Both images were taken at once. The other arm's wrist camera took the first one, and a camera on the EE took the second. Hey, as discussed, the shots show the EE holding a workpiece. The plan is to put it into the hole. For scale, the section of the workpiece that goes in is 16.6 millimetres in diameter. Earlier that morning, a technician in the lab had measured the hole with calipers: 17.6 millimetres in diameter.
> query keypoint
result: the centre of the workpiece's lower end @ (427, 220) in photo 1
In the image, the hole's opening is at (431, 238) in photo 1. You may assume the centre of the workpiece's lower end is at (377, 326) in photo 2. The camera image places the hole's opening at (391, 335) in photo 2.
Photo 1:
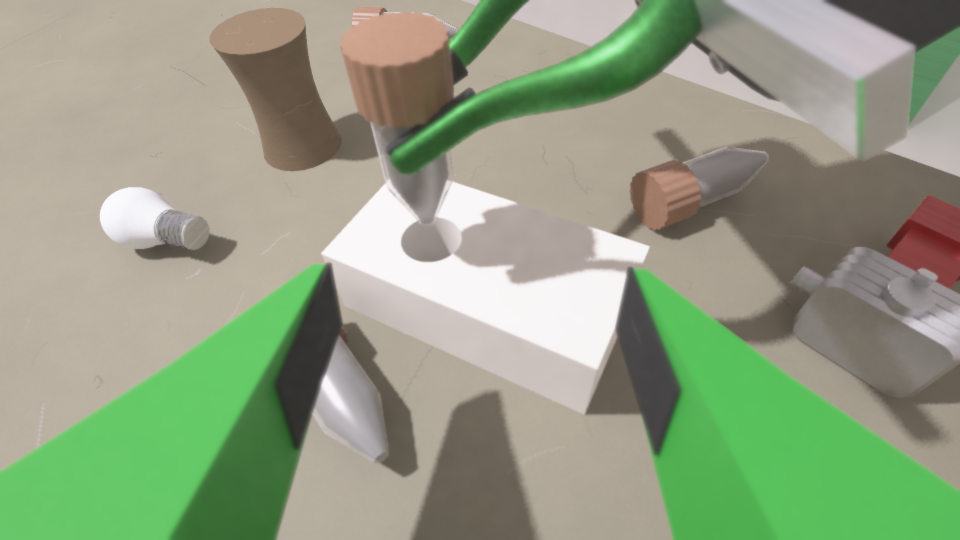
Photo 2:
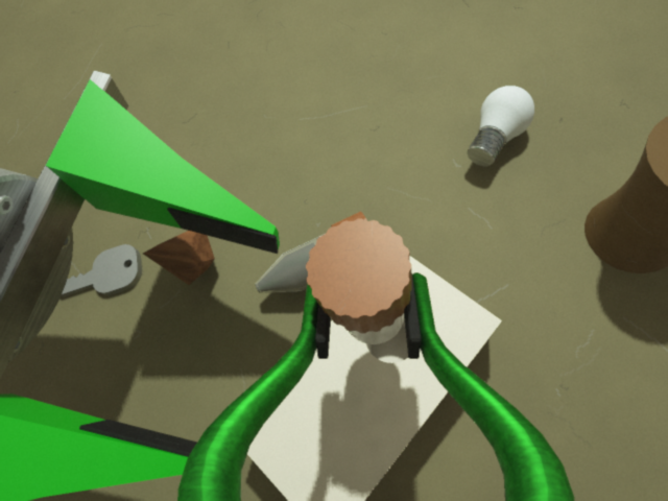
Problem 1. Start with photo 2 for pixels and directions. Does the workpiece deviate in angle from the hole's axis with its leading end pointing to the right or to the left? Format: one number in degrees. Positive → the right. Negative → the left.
0
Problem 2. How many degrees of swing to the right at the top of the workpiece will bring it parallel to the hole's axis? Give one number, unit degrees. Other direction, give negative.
0
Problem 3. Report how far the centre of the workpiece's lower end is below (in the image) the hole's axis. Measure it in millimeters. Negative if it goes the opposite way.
-0.3
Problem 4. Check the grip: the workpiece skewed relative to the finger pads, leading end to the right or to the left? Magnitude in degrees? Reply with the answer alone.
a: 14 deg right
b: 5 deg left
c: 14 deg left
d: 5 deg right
d
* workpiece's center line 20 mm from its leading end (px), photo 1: (416, 161)
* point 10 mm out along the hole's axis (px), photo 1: (426, 214)
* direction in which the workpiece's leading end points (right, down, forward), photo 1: [0.05, 0.63, 0.78]
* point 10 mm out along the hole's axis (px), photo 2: (389, 327)
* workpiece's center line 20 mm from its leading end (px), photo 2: (371, 308)
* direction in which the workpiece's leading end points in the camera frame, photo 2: [0.16, 0.40, 0.90]
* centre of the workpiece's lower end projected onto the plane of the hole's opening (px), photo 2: (380, 334)
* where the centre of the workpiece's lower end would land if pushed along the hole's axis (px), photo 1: (432, 248)
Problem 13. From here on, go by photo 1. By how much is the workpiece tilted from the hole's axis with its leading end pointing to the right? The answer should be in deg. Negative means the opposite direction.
0
